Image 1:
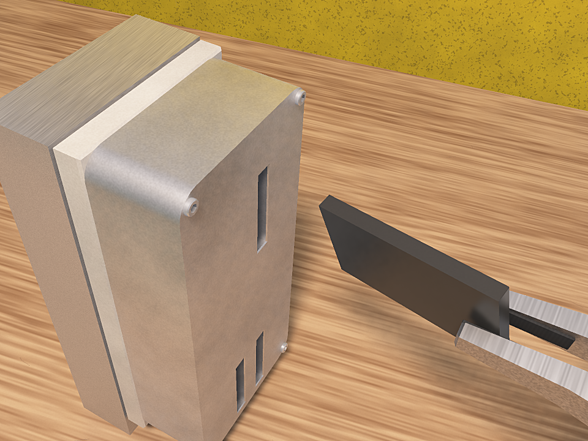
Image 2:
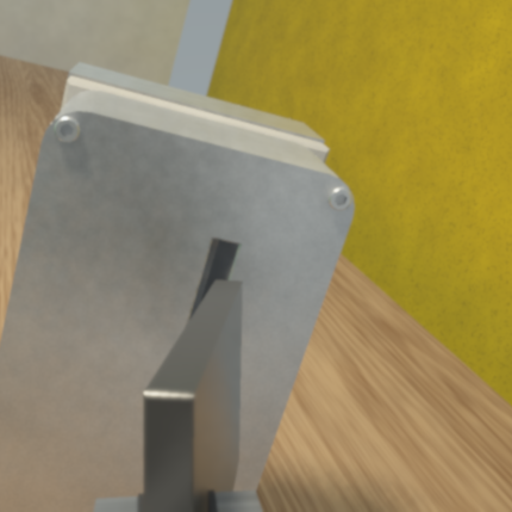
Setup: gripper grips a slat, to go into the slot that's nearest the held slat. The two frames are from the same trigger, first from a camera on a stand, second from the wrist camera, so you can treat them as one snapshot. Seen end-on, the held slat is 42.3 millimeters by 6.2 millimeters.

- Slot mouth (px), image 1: (262,211)
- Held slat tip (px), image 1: (335,233)
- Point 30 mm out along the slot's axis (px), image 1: (328,239)
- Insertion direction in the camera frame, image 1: [-0.87, -0.37, 0.31]
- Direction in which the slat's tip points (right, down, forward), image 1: [-0.72, -0.40, 0.57]
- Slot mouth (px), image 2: (204,314)
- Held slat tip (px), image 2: (227,370)
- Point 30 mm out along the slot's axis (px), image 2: (214,371)
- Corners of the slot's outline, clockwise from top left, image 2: (213,238), (239,245), (196,384), (172,379)
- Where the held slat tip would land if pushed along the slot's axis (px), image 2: (215,310)
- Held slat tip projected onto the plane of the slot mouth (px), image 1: (266,204)
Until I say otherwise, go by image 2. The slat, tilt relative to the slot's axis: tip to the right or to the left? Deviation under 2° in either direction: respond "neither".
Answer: Right
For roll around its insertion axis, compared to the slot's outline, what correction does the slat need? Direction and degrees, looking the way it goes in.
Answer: Clockwise 15°
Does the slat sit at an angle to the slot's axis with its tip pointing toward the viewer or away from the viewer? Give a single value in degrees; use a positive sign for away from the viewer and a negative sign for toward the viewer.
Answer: 15
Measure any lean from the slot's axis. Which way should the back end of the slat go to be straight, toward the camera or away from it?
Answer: Away from the camera, by 15°.
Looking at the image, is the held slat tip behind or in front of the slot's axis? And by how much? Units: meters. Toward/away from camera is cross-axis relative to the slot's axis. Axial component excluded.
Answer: In front, 0.0005 m
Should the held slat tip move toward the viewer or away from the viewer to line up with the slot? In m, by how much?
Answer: Away, 0.0005 m
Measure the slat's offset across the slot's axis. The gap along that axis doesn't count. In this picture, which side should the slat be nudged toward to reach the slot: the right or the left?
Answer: It should be nudged toward the left.
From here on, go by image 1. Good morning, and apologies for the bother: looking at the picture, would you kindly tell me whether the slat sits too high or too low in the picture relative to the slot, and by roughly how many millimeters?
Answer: Too high, by 3.0 mm
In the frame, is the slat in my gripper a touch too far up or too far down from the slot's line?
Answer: up
